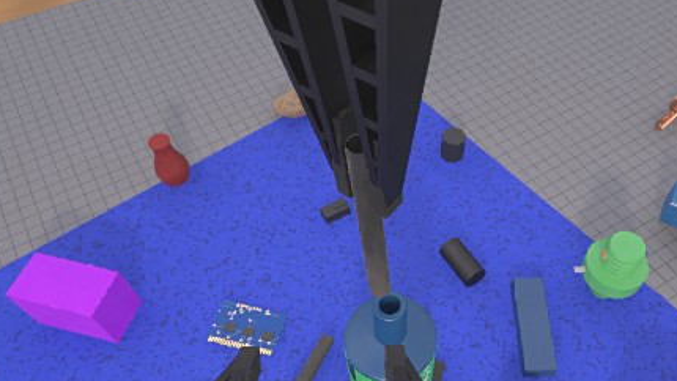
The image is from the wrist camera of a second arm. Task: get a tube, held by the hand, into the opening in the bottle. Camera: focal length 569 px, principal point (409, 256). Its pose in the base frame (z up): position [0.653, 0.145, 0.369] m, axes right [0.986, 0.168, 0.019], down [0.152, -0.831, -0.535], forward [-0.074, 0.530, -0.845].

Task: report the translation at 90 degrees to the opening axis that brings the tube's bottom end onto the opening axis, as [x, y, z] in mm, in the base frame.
[4.6, -1.4, 0.0]
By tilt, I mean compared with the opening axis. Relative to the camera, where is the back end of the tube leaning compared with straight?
Away from the camera
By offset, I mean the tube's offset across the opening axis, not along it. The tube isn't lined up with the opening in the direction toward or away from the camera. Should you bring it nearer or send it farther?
Nearer
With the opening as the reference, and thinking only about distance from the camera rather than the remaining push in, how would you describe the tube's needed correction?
Closer to the camera
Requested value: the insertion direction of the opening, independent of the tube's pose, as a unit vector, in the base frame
[0.00, 0.00, -1.00]
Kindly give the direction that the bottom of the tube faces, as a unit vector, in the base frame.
[0.06, -0.03, -1.00]
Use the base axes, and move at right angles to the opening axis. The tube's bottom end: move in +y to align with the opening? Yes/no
No
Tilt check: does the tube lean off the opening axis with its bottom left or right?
Right
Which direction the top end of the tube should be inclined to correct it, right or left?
It should be inclined to the right.
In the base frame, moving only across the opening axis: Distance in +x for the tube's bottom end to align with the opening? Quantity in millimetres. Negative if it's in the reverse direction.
5
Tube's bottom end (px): (380, 288)
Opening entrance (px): (389, 304)
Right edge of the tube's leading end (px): (390, 287)
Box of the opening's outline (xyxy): [378, 294, 400, 314]
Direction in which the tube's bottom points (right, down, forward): [0.03, 0.57, 0.82]
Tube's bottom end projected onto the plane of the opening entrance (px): (380, 300)
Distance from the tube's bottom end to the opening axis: 5 mm
